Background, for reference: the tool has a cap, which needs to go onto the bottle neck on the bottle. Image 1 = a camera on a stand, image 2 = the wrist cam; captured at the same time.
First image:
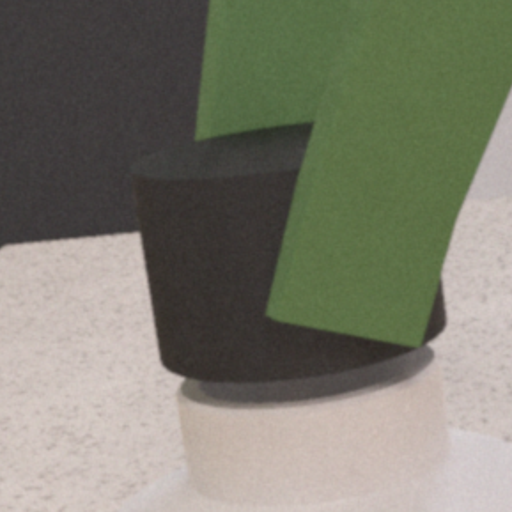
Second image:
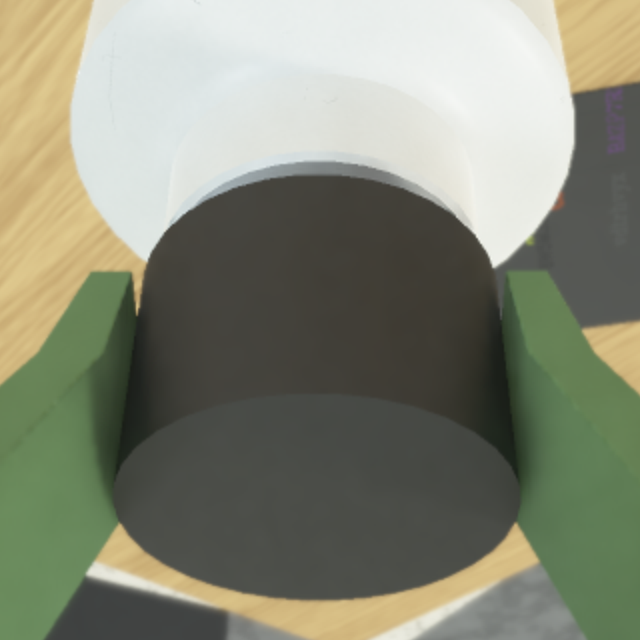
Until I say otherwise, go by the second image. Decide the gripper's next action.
It's lined up and straight, so slide it straight on.
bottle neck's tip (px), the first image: (307, 369)
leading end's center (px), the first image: (303, 340)
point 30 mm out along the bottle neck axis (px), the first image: (280, 179)
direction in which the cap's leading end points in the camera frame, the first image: [0.14, 0.96, 0.23]
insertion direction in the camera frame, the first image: [0.14, 0.96, 0.23]
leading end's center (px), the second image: (320, 302)
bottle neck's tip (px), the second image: (321, 274)
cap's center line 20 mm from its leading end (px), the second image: (318, 434)
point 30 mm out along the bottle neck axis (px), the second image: (318, 474)
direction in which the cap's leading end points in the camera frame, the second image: [0.00, -0.79, 0.62]
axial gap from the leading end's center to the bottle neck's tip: 4.7 mm
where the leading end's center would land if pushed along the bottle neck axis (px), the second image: (320, 274)
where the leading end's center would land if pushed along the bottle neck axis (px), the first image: (307, 369)
